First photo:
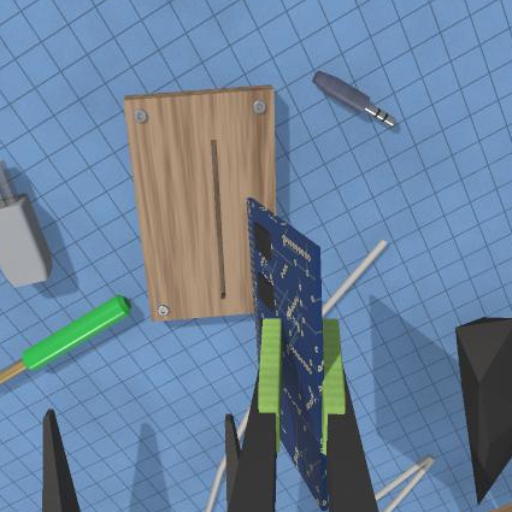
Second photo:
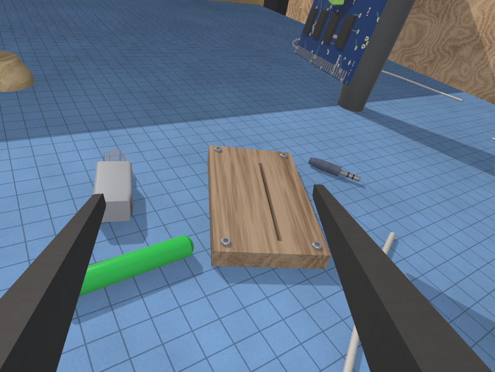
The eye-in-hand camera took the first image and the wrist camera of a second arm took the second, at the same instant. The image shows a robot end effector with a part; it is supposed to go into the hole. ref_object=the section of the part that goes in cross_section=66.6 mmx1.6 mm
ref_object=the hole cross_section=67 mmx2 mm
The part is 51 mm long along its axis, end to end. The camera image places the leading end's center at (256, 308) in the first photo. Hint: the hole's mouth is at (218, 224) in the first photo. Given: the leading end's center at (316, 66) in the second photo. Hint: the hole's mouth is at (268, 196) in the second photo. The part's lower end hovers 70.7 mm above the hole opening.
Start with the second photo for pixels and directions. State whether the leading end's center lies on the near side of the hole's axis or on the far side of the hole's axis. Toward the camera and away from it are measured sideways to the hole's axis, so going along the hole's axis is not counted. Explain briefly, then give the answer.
The second photo: leading end at (316, 66), hole at (268, 196)
The first photo: leading end at (256, 308), hole at (218, 224)
Let g be the gap along the axis, d the offset away from the second photo's camera, and s the offset to the right in the second photo
s ≈ 5.9 mm
In the second photo it looks 59.4 mm out along the axis: 0.81 g + 0.58 d - 0.01 s = 59.4
In the first photo it looks 26.1 mm out along the axis: 0.38 g - 0.84 d + 0.38 s = 26.1
Solving: g = 70.8 mm, d = 3.6 mm
So: Far side

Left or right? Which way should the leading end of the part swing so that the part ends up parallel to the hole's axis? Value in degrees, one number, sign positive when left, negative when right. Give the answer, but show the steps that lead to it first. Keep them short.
Leading end at (316, 66)
20 mm back along its center line: (336, 17)
If it were straight, that would be at (330, 15)
The difference has a component of 6.3 px right
At about 2.5 px/mm, that's 6.3 / 2.5 = 2.5 mm
Its tail end leans asin(2.5 / 20) = 7° that way, so its leading end points left
So: -7

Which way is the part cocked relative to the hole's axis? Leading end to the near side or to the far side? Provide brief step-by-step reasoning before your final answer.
If it were straight, the part would be seen about 76° from end-on
It's seen about 86° from end-on
Its tail end leans 86 - 76 = 10° to the far side, so its leading end points to the near side
So: Near side
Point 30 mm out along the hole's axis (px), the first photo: (224, 256)
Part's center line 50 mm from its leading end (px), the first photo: (319, 388)
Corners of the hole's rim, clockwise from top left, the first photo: (210, 142), (216, 141), (225, 297), (221, 297)
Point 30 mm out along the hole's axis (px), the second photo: (280, 148)
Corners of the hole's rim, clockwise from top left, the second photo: (258, 163), (261, 163), (281, 239), (277, 239)
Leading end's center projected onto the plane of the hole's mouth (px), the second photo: (280, 195)
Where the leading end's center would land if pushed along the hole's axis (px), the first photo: (235, 220)

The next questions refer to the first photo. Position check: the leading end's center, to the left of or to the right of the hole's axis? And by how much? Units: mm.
Right, 6.8 mm

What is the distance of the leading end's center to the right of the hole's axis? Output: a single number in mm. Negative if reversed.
6.8
